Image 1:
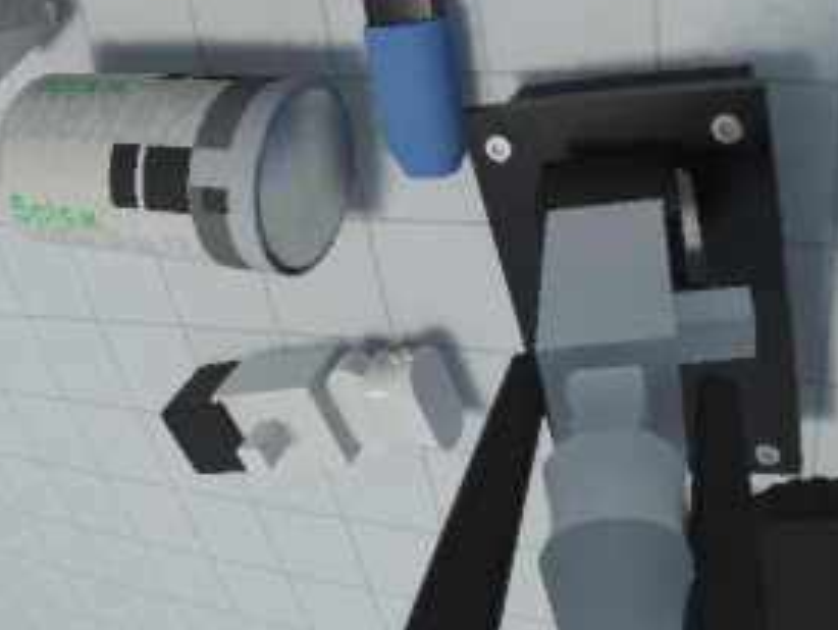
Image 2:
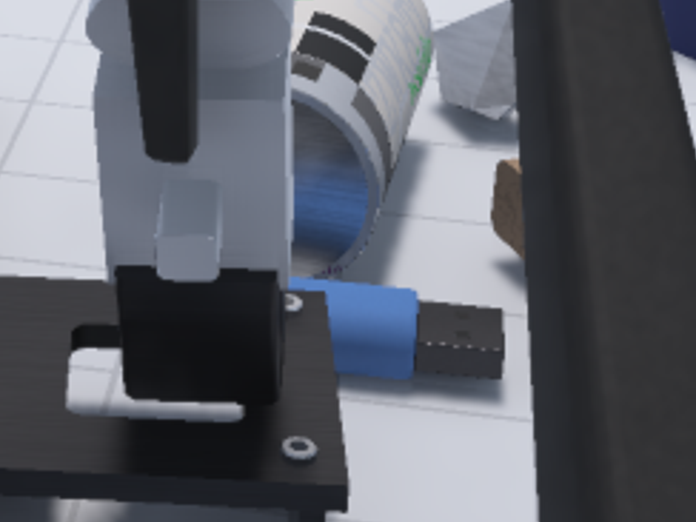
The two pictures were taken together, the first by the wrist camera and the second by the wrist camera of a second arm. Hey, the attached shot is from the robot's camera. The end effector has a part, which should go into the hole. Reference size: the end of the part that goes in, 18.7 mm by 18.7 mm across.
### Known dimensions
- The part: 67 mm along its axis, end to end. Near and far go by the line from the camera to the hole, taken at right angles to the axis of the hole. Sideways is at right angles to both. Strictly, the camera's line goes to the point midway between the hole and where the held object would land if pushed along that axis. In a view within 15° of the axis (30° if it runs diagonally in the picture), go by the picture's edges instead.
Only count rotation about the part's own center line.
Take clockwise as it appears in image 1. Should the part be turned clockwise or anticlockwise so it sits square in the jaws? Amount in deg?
Clockwise, 12 degrees

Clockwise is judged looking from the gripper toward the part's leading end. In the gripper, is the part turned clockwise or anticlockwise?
Anticlockwise

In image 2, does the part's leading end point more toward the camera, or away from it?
Away

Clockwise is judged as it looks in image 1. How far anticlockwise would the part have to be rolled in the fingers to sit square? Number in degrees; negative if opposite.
-12
